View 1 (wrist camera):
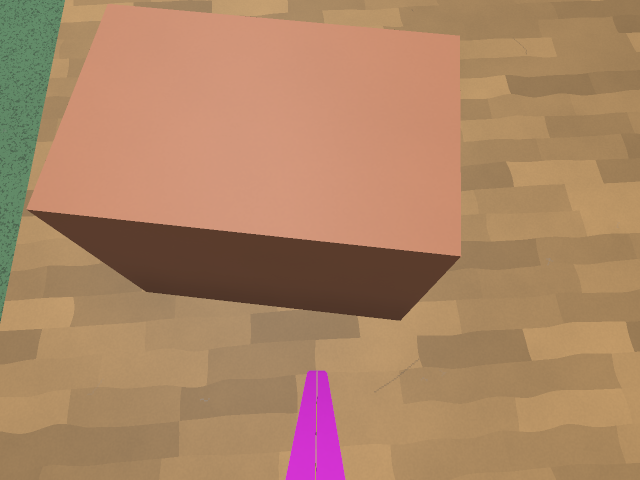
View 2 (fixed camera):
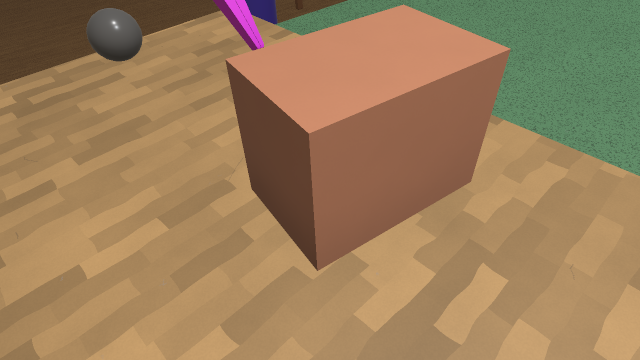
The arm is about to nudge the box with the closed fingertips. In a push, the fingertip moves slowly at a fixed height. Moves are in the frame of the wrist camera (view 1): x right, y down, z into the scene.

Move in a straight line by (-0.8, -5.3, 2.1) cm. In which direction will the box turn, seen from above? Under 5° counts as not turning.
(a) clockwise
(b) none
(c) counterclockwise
c

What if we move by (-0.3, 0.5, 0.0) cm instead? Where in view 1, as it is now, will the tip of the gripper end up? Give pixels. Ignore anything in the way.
(306, 400)

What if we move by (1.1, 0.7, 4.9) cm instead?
(349, 352)

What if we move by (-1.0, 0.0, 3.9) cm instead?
(285, 339)

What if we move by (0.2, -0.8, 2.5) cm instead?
(326, 321)

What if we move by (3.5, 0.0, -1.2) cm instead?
(491, 396)

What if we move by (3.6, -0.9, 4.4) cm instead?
(427, 307)

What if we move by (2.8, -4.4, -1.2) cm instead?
(455, 181)
